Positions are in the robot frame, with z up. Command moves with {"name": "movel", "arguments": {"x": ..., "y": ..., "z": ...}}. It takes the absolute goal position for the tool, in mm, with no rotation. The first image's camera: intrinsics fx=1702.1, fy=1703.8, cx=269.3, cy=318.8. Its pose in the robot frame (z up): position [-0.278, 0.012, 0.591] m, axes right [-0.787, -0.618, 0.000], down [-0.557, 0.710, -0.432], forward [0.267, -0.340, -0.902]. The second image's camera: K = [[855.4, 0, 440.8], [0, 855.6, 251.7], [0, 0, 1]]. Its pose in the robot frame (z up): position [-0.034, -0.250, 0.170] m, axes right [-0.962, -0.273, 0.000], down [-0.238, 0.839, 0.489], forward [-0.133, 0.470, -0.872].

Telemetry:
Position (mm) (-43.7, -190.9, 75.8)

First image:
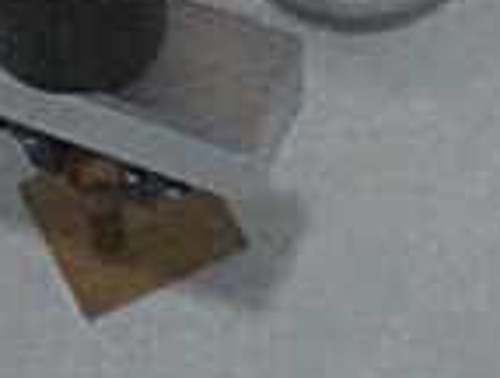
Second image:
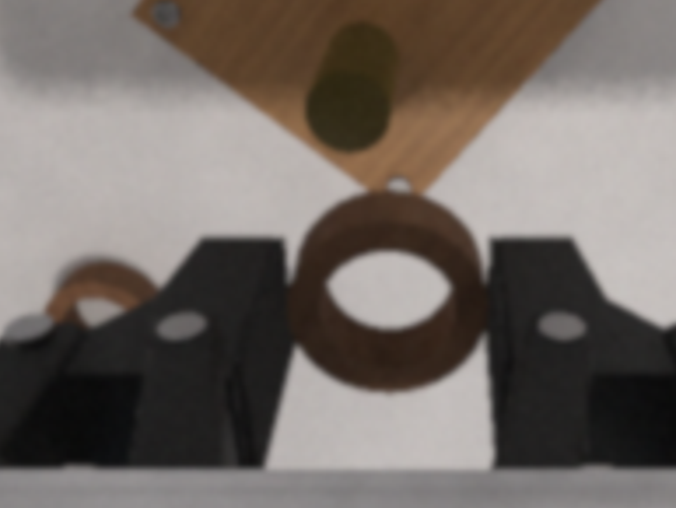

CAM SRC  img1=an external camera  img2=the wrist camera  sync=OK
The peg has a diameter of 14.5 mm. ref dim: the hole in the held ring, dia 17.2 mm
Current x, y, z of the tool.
(-43.7, -190.9, 75.8)
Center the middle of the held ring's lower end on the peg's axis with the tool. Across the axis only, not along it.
{"name": "movel", "arguments": {"x": -32.6, "y": -198.8, "z": 75.8}}
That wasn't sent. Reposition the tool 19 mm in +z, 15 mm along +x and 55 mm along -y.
{"name": "movel", "arguments": {"x": -28.7, "y": -245.9, "z": 94.8}}
